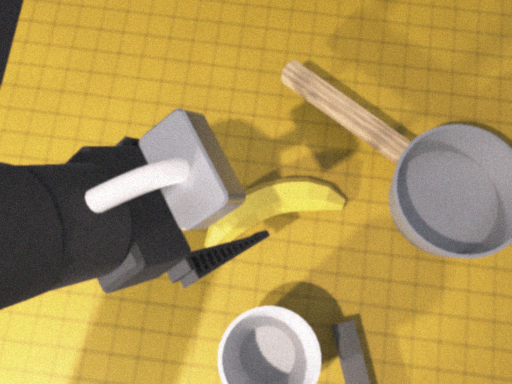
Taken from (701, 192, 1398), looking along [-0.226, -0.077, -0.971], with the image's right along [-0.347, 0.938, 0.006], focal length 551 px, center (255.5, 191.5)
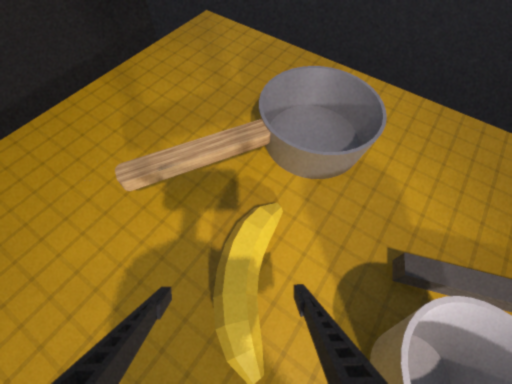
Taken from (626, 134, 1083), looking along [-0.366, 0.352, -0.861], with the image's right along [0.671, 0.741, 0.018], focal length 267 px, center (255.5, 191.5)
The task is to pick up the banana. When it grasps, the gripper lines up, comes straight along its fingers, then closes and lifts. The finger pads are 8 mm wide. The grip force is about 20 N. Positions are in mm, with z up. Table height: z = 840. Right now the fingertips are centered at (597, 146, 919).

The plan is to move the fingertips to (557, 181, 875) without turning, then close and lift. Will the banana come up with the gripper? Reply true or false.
false

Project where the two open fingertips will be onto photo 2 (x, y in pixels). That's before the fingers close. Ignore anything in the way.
(195, 234) and (280, 233)

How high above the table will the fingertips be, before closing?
35 mm
